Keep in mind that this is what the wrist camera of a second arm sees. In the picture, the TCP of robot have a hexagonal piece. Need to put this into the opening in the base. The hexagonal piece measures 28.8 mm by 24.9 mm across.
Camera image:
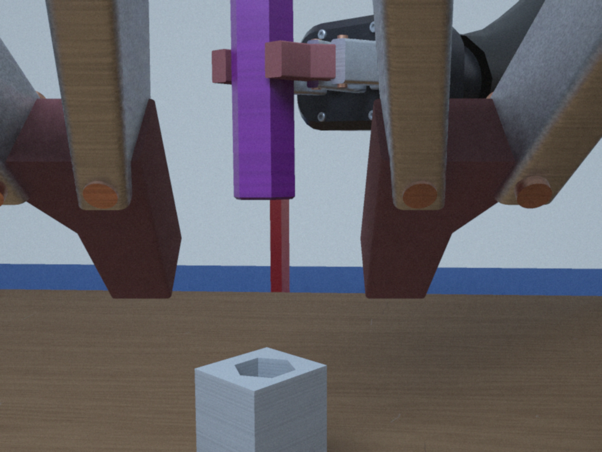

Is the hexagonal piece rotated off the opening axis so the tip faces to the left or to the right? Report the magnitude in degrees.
0 deg
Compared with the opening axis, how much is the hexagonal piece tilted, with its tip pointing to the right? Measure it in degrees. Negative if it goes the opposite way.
0
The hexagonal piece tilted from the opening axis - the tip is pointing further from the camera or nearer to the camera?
nearer
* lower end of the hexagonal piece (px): x=264, y=199
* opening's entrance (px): x=264, y=367
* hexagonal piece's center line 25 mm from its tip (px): x=263, y=142
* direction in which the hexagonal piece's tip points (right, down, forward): [0.01, 1.00, 0.07]
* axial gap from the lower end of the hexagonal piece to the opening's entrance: 78.0 mm
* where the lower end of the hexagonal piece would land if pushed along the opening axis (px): x=265, y=368
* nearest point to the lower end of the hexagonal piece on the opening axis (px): x=262, y=199
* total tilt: 2 deg
